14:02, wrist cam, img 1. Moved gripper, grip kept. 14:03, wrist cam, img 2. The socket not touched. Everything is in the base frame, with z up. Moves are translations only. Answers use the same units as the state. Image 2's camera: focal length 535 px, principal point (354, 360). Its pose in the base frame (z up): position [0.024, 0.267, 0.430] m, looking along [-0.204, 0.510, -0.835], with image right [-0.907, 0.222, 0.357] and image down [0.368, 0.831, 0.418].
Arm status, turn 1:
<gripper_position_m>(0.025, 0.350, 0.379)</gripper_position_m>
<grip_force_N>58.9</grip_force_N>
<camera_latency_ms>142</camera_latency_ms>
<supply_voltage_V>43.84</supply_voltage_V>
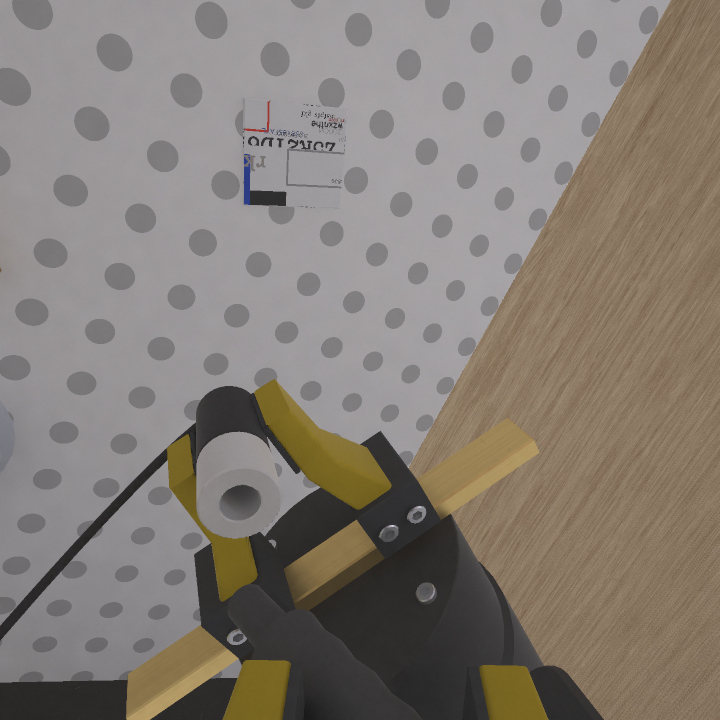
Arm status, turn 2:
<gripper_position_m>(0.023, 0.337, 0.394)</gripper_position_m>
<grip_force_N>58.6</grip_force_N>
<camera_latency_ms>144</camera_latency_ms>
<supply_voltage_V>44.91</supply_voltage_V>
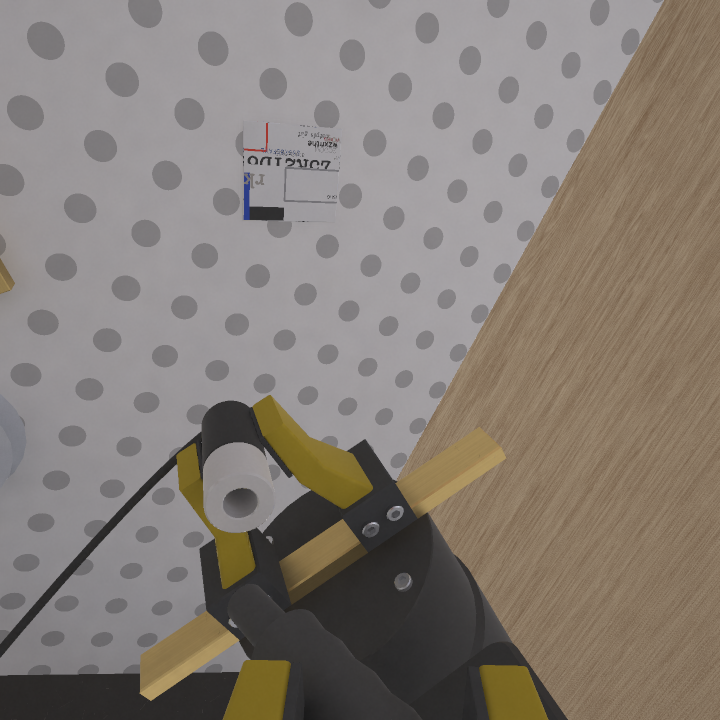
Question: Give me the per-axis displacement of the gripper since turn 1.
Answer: (-0.002, -0.013, 0.015)
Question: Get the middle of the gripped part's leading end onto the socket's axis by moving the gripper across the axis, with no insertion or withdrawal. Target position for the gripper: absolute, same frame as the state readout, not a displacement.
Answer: (0.022, 0.337, 0.394)
